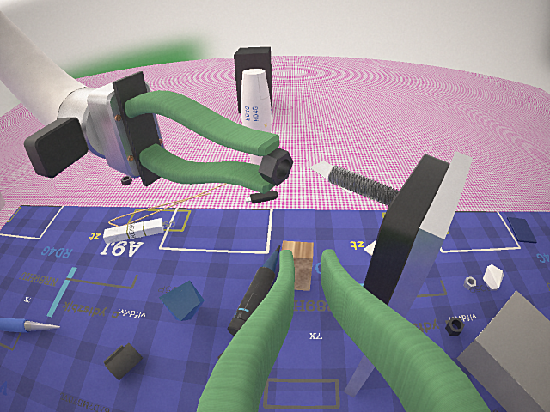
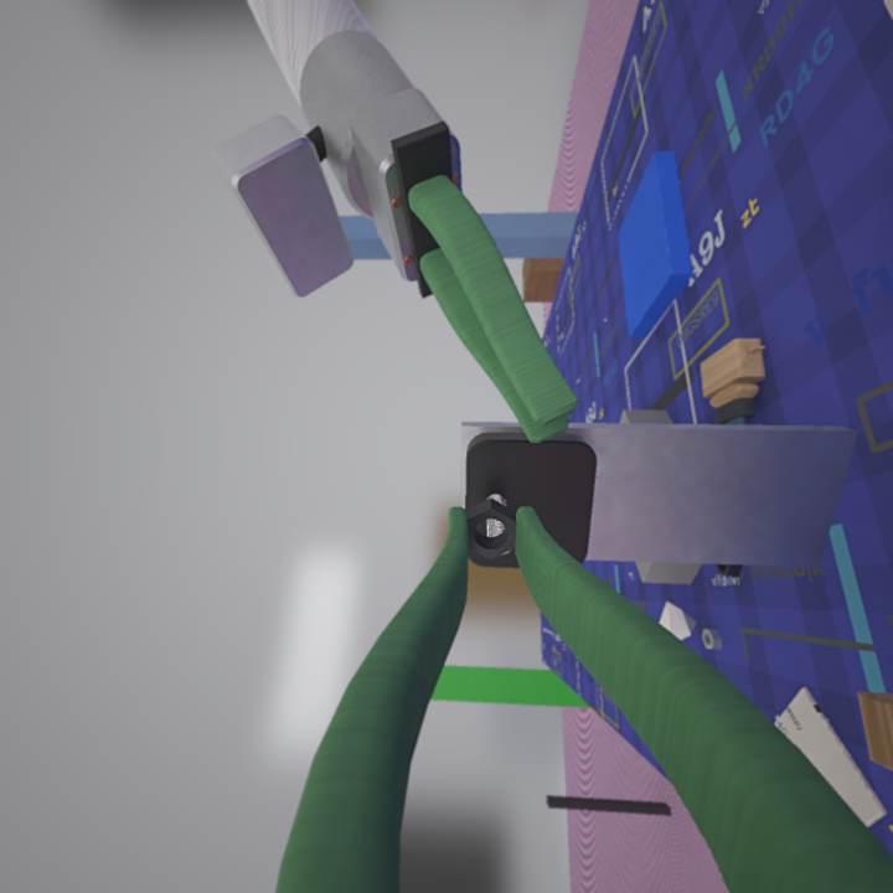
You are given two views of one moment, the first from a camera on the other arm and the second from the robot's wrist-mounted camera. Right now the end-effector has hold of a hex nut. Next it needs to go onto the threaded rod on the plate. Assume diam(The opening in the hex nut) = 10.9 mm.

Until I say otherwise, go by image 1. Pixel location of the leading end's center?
[283, 169]
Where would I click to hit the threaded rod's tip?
[332, 173]
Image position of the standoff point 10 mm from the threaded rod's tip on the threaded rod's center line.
[316, 167]
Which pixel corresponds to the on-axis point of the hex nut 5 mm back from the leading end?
[275, 165]
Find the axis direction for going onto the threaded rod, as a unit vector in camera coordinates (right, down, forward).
[0.78, 0.38, -0.49]
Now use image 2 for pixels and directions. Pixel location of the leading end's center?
[490, 522]
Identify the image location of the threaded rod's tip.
[500, 544]
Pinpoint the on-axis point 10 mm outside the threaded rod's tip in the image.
[502, 558]
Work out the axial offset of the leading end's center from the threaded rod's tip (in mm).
18 mm
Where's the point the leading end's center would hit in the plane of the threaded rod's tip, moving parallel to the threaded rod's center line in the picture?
[488, 500]
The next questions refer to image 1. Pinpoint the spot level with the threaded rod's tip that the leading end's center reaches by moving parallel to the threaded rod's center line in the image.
[313, 181]
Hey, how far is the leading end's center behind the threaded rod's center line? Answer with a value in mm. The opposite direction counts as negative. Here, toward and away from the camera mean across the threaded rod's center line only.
-18
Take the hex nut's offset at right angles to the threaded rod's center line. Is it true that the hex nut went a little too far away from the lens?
No
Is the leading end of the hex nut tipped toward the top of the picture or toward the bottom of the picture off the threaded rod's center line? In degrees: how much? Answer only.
Down, 1°
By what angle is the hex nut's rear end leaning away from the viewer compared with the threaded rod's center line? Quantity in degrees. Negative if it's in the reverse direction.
-1
